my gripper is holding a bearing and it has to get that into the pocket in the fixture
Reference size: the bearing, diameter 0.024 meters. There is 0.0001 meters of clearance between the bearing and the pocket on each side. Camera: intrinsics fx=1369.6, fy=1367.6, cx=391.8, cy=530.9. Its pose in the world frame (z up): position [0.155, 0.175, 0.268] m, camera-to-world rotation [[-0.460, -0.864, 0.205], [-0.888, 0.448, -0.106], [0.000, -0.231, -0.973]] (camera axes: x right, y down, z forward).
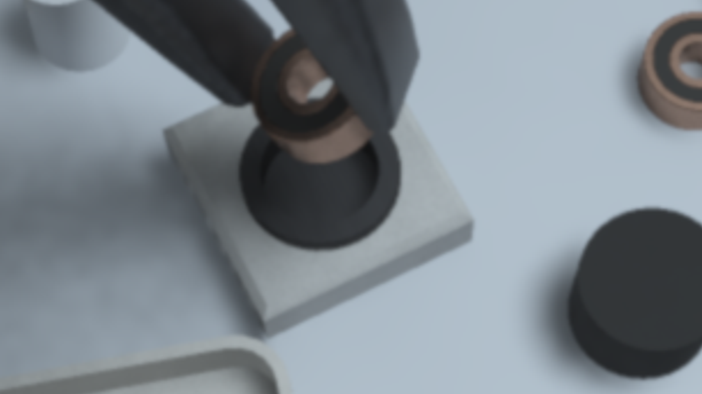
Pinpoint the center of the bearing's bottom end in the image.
(328, 101)
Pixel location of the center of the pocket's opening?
(320, 169)
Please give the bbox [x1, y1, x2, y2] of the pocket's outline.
[260, 115, 379, 223]
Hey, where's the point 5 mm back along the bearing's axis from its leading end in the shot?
(317, 88)
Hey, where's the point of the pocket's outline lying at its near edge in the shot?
(325, 223)
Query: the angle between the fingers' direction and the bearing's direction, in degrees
0°
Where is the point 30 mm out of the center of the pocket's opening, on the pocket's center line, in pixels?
(311, 88)
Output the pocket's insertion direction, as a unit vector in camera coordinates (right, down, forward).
[0.00, 0.23, 0.97]
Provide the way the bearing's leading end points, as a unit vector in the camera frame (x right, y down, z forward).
[0.36, 0.19, 0.91]
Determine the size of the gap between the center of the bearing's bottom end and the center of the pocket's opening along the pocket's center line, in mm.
28 mm
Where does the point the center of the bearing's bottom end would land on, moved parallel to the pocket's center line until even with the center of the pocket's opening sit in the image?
(334, 174)
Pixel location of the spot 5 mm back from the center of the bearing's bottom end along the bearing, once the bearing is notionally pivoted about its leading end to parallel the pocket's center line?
(327, 86)
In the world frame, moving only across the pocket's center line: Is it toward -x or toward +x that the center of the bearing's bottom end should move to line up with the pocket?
+x
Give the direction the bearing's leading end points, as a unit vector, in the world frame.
[-0.15, -0.33, -0.93]
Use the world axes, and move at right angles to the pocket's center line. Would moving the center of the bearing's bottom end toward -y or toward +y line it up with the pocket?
+y
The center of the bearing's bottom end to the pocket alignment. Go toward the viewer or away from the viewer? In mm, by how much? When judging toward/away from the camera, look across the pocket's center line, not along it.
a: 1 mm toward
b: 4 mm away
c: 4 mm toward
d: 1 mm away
d
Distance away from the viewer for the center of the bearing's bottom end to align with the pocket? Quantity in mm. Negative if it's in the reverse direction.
1
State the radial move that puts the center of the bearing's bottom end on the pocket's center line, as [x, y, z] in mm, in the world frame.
[2.4, 2.2, 0.0]
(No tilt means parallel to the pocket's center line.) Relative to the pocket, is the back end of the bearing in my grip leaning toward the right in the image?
No
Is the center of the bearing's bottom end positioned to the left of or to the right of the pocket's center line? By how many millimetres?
right, 3 mm
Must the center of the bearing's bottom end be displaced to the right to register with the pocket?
no
